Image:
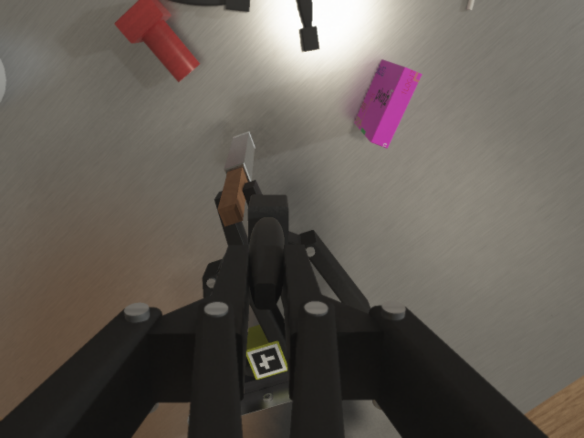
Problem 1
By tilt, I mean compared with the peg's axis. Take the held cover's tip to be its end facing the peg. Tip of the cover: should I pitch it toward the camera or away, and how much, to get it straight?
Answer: Toward, 7°
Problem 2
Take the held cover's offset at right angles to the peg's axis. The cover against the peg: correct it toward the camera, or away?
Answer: away
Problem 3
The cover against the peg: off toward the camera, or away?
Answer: toward the camera
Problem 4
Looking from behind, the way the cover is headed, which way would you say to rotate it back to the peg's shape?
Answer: Counterclockwise.
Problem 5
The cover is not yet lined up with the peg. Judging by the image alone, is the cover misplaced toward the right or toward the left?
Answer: Toward the right
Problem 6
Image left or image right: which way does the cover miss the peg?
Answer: Image right
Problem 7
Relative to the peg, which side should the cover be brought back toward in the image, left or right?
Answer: Left
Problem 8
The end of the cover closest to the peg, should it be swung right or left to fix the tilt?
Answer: It should be swung left.
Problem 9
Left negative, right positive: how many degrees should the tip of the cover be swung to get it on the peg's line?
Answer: -2°
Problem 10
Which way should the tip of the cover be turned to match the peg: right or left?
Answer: Left
